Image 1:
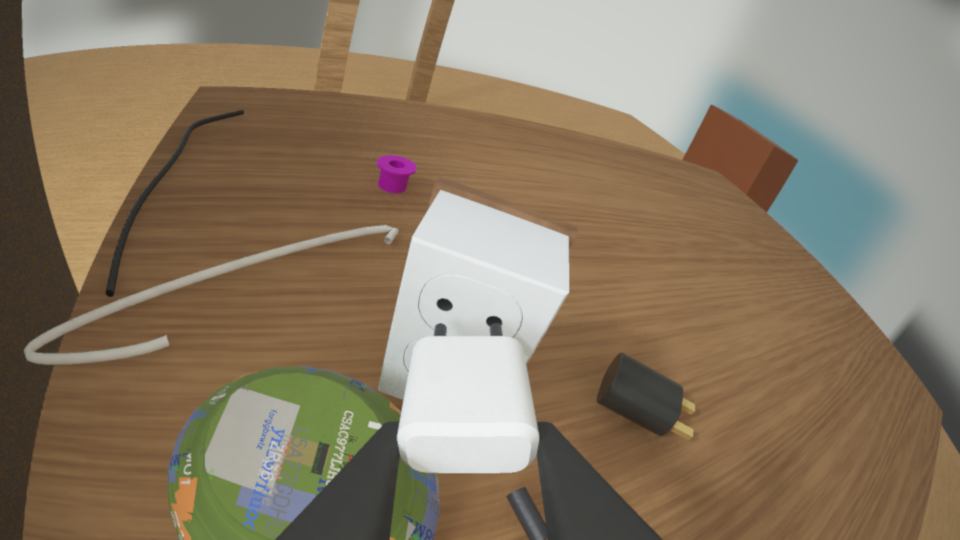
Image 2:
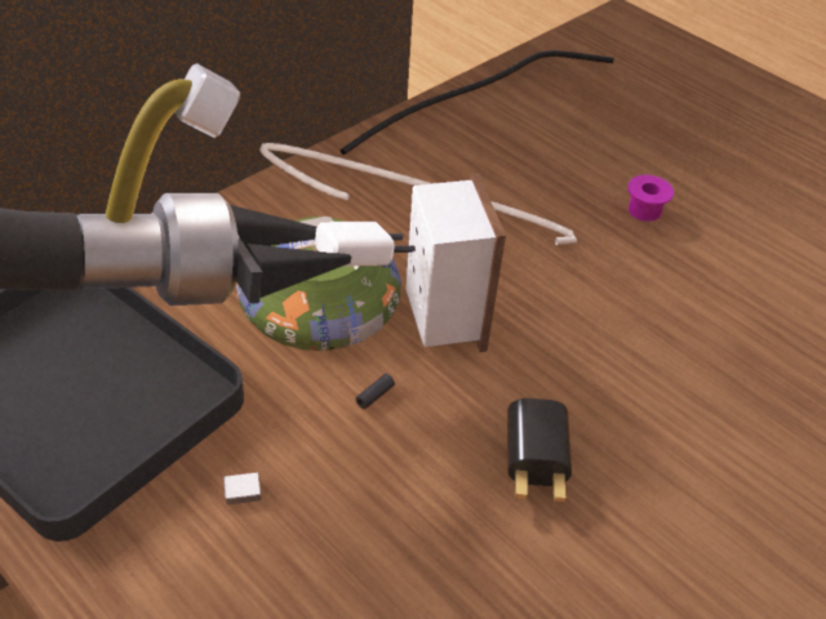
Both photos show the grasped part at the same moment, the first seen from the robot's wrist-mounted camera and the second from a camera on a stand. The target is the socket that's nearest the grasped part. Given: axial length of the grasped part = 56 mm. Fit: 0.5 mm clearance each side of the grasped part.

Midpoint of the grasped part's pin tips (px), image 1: [468, 327]
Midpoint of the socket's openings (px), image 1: [469, 313]
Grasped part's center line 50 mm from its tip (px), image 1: [468, 436]
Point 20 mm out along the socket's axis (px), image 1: [457, 353]
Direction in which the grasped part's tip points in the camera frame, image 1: [-0.02, -0.43, 0.90]
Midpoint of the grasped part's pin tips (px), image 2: [408, 242]
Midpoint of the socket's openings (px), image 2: [420, 241]
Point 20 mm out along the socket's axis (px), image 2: [389, 244]
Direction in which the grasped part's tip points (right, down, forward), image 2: [0.90, -0.05, 0.42]
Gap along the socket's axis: 8 mm
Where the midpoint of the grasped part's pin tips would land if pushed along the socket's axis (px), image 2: [420, 241]
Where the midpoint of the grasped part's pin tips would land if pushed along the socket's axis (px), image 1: [472, 313]
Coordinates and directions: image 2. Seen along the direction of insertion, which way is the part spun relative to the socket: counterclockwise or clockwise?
It's spun counterclockwise.
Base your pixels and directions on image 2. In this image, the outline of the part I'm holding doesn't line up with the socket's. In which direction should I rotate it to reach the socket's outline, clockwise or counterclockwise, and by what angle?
Clockwise, 17°.
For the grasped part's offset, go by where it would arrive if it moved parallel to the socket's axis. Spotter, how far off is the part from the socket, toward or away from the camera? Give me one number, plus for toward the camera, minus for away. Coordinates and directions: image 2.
+1 mm
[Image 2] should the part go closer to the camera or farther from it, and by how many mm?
farther from the camera, 1 mm
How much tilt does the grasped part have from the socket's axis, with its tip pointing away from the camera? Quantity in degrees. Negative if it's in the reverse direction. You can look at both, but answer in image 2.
14
